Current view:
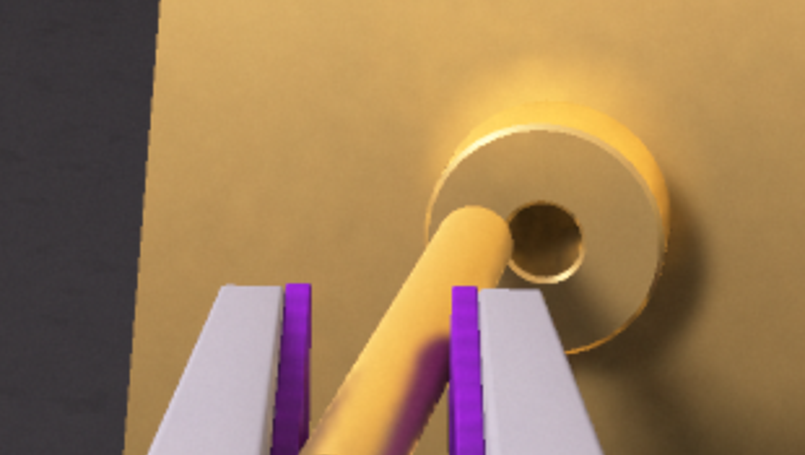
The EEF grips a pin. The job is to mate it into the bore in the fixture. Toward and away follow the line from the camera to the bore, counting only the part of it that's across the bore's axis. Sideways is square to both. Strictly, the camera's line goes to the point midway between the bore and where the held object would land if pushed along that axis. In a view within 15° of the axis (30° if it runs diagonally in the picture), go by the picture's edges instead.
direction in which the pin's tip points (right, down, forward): [0.14, -0.17, 0.97]
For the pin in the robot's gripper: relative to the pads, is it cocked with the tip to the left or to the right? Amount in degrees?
right, 11°
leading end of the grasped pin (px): (474, 243)
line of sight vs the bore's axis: 20°
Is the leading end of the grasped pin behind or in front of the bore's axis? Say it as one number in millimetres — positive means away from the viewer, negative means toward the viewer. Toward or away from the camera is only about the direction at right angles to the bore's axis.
-0.5
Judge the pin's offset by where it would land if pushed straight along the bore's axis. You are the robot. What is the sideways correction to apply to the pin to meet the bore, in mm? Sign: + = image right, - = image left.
+4.6 mm
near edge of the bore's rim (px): (557, 208)
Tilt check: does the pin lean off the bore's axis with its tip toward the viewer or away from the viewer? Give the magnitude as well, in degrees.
away, 1°
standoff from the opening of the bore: 7.4 mm
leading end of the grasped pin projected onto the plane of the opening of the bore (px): (489, 212)
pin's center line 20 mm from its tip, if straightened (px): (428, 341)
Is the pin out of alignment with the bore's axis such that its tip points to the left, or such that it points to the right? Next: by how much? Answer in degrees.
right, 1°
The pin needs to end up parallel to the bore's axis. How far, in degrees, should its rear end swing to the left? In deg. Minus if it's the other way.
-1
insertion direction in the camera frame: [0.12, -0.19, 0.97]
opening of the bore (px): (543, 242)
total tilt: 1°
